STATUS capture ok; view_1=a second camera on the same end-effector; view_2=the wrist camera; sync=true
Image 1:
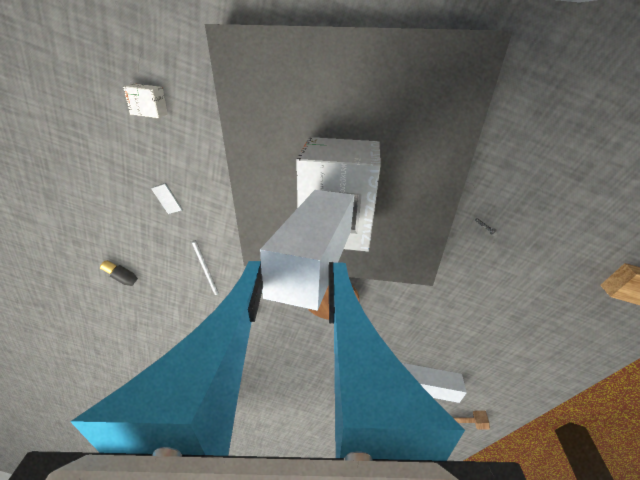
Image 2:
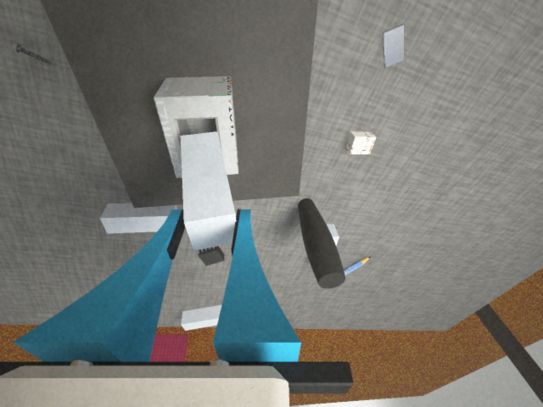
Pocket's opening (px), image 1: (336, 212)
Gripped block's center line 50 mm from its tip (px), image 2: (209, 202)
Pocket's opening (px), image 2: (199, 137)
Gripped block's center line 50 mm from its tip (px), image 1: (306, 253)
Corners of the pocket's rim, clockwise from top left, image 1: (316, 192), (358, 196), (355, 231), (316, 227)
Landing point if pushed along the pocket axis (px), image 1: (334, 205)
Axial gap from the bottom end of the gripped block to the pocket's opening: 6.5 mm
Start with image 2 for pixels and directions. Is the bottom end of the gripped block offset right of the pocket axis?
Yes
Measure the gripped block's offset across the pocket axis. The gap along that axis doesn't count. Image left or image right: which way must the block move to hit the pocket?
Image left
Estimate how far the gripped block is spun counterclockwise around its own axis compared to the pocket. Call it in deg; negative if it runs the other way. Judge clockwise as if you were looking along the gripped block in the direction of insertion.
0
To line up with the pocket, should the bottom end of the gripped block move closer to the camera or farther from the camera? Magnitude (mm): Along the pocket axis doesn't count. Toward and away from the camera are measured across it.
Closer, 3.9 mm
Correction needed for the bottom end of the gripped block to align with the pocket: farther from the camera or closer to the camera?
Closer
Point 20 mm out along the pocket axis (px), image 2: (196, 152)
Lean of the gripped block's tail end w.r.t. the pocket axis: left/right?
Right
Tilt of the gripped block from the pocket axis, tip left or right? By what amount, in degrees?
Left, 9 degrees
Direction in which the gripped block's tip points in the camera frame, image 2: [-0.25, -0.71, 0.65]
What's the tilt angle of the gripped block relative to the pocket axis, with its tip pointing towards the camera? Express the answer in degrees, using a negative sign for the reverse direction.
+4
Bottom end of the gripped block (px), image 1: (332, 211)
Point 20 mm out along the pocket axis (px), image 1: (333, 230)
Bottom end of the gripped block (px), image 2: (202, 148)
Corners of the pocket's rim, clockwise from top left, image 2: (176, 121), (215, 119), (219, 152), (184, 154)
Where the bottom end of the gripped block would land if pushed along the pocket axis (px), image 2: (202, 144)
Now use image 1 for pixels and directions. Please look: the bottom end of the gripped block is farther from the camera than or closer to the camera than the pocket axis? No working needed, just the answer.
Closer
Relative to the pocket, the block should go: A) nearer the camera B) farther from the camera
B
